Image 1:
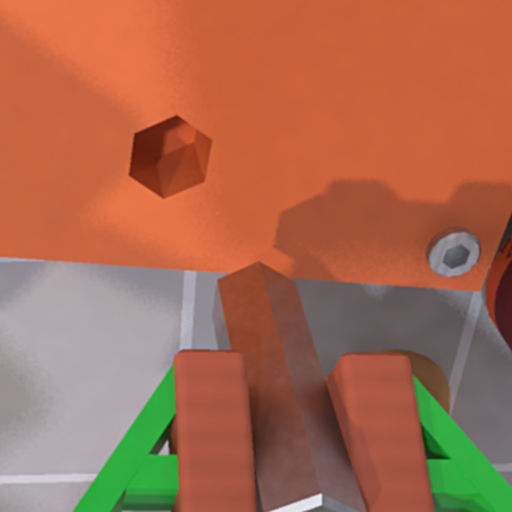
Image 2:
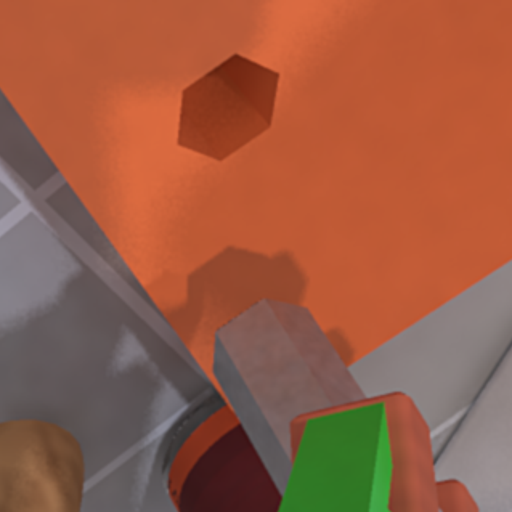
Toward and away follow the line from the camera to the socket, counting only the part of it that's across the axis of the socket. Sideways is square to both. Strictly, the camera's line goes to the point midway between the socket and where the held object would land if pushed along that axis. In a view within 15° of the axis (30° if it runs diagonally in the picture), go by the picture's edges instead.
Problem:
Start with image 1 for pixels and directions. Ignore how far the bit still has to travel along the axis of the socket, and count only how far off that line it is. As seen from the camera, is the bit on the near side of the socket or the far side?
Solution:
far
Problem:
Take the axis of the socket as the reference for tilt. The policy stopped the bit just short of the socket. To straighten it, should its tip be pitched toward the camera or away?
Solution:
Its tip should be pitched away from the camera.
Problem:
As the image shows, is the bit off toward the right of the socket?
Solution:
Yes
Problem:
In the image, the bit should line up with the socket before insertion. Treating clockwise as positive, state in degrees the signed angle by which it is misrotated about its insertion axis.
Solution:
-4°
